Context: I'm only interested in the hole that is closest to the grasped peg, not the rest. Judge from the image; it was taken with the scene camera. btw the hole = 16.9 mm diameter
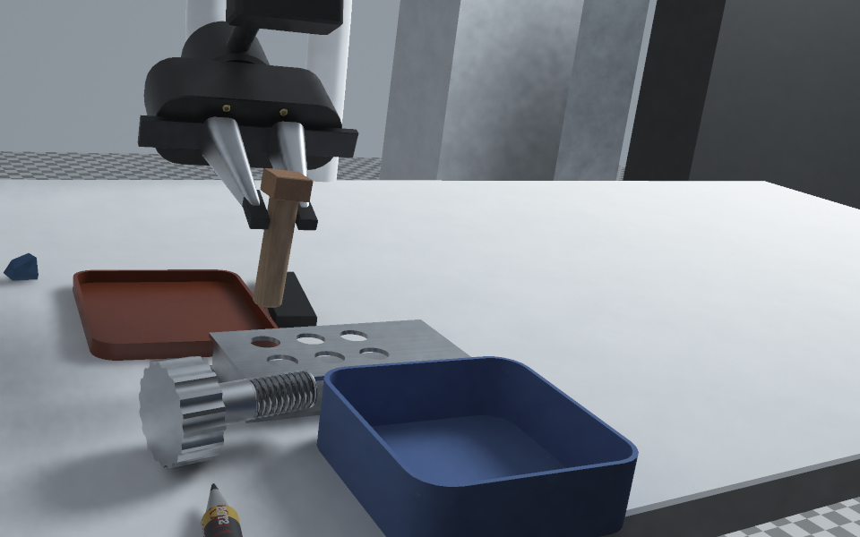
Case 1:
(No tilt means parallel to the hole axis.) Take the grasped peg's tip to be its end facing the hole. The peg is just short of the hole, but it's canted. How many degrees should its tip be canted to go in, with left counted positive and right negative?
-4°
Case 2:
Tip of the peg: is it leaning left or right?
Left.
